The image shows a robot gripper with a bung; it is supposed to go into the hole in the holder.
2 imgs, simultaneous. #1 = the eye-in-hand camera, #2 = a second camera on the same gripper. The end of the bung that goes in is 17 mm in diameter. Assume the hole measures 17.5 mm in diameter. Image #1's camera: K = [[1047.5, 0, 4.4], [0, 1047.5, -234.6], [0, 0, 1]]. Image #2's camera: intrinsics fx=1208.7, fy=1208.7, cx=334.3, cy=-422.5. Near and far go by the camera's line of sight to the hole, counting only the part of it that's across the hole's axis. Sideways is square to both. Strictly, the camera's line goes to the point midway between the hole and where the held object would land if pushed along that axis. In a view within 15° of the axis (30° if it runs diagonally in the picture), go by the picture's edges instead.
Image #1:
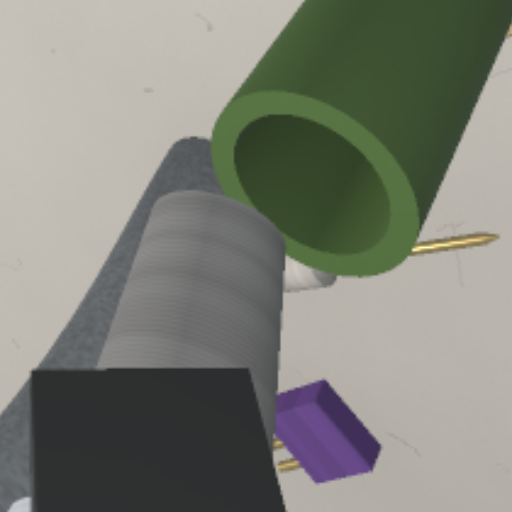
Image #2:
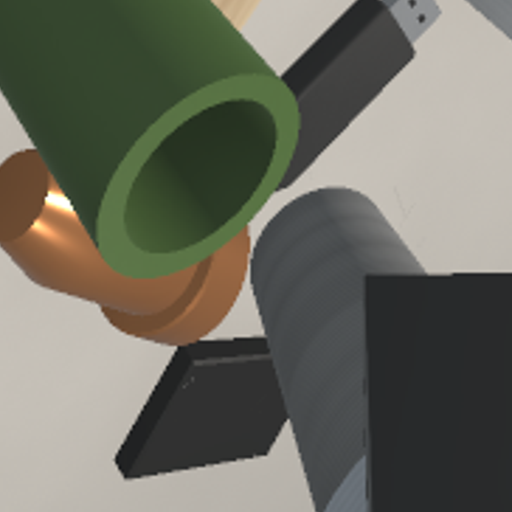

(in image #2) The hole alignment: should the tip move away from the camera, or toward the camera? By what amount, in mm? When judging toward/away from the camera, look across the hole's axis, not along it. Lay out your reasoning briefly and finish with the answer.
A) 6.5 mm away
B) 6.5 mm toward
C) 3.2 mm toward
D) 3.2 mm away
Image #2: tip at (318, 253), hole at (203, 176)
Image #1: tip at (217, 231), hole at (308, 184)
Let g be the gap along the axis, d the offset away from image #2's camera, and s the offset to the right in image #2
s ≈ 4.0 mm
In image #2 it looks 12.2 mm out along the axis: 0.82 g + 0.57 d - 0.01 s = 12.2
In image #1 it looks 9.0 mm out along the axis: 0.72 g - 0.56 d + 0.41 s = 9.0
Solving: g = 12.7 mm, d = 3.2 mm
Answer: C
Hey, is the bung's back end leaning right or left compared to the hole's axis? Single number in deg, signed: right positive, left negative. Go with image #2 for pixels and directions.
-9
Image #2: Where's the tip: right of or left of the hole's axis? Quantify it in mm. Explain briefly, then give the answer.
Tip at (318, 253), hole at (203, 176)
Gap along the axis ≈ 12.6 mm
Pushed straight in, it lands at (245, 161)
Its miss has a component of 42.9 px right
Scale that way ≈ 10.72 px/mm
Offset = 42.9 / 10.72 = 4.0 mm
Answer: right, 4.0 mm
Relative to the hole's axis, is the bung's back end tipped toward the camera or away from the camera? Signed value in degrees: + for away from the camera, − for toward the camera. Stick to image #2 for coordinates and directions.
-19
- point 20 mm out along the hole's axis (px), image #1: (230, 318)
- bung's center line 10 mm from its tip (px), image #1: (197, 328)
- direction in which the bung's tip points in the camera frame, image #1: [0.33, -0.59, 0.73]
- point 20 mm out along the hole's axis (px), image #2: (322, 336)
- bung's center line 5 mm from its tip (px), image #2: (337, 291)
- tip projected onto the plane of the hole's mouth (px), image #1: (267, 155)
